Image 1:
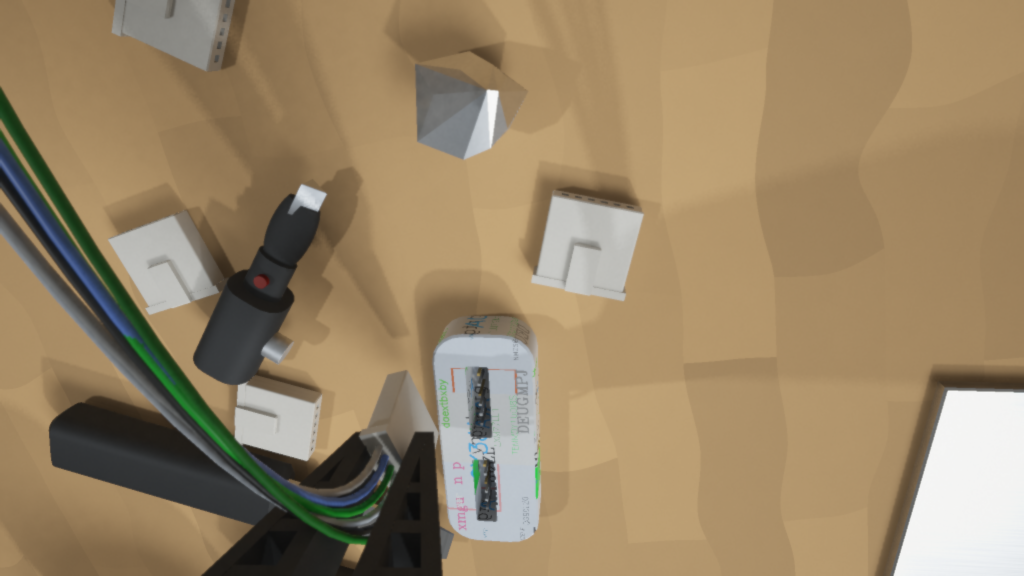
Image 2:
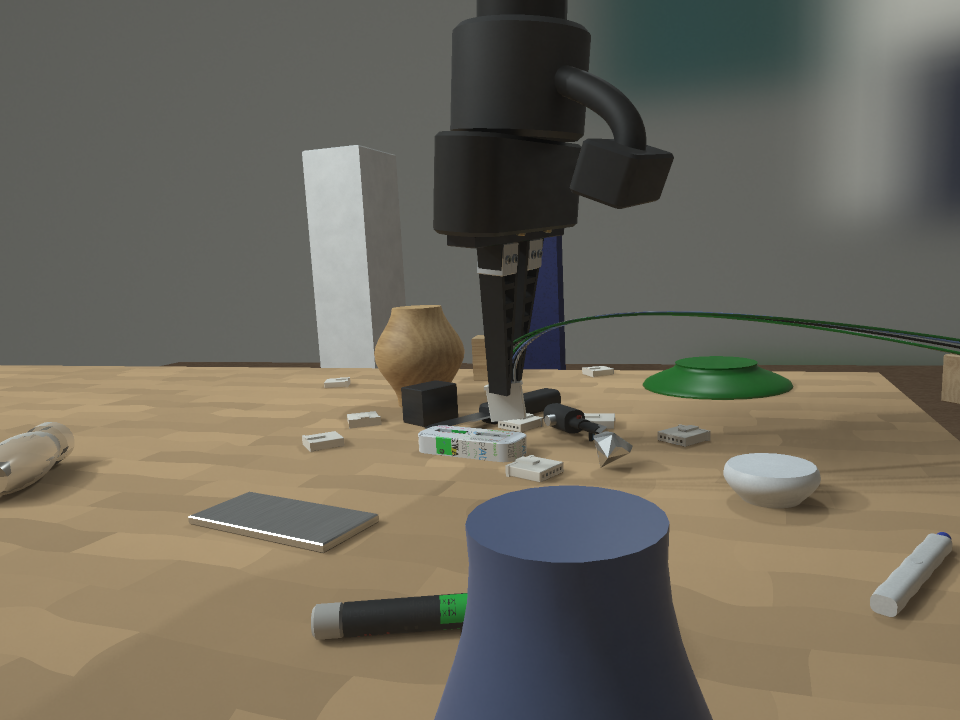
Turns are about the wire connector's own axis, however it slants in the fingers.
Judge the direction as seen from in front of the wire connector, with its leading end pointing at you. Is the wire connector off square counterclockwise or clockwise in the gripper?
Clockwise
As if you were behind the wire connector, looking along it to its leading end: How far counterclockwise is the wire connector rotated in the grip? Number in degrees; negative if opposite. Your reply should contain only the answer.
16
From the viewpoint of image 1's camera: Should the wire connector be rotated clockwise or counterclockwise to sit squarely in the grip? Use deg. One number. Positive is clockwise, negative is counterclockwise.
16
